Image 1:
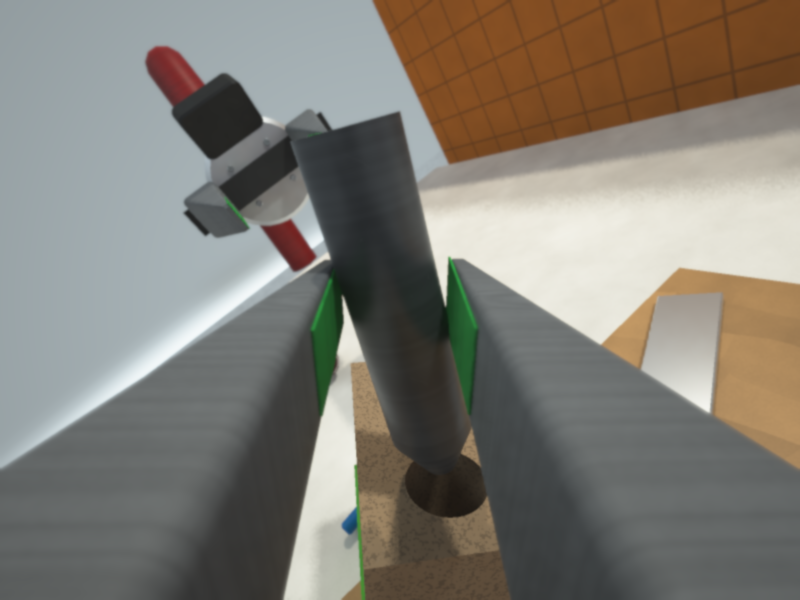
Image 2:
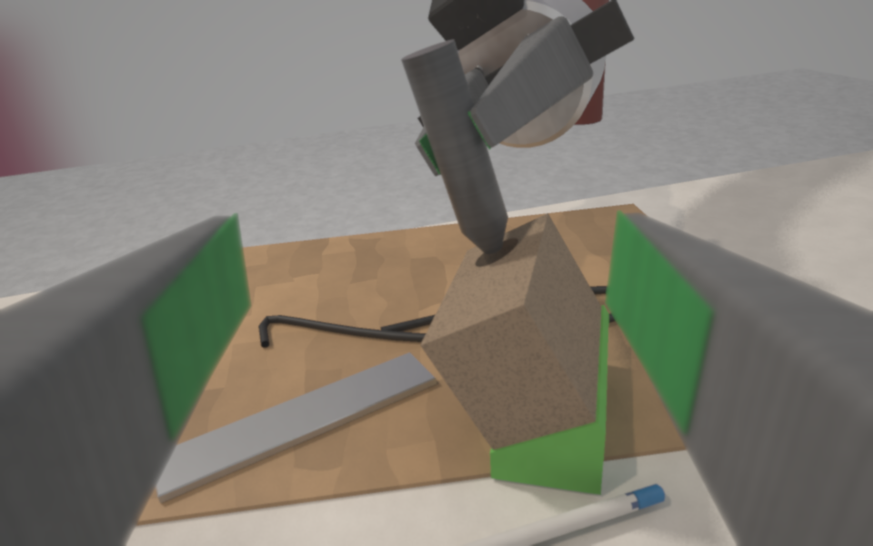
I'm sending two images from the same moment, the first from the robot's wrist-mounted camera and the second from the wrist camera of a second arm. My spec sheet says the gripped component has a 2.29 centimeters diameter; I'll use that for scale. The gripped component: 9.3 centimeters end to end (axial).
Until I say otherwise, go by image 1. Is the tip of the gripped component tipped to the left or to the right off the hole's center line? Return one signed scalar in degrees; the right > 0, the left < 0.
14
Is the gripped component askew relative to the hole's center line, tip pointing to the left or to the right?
right
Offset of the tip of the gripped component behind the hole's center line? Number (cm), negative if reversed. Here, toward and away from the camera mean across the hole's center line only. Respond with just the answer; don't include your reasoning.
0.35
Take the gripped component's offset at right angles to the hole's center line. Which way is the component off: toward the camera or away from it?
Away from the camera, 3.5 mm.
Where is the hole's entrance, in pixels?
(446, 481)
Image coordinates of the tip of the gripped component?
(441, 462)
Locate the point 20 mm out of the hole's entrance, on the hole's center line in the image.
(449, 426)
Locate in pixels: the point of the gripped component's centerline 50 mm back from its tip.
(398, 312)
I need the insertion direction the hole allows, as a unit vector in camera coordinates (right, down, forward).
[0.00, 0.91, 0.42]
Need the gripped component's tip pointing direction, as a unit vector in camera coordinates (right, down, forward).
[0.25, 0.88, 0.40]
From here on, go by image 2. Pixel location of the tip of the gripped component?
(492, 249)
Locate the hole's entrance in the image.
(496, 252)
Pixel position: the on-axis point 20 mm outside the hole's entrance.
(475, 217)
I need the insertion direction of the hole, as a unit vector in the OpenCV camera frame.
[0.53, 0.80, 0.28]
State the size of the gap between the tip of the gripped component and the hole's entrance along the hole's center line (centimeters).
0.34 cm
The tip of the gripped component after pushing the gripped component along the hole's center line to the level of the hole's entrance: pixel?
(496, 255)
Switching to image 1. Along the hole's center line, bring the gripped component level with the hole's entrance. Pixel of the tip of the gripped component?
(440, 470)
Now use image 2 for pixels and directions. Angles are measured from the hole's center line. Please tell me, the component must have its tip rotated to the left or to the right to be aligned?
To the right.
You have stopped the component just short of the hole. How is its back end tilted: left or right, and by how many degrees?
Right, 12°
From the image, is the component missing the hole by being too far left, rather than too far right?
Yes
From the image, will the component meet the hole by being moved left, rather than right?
No
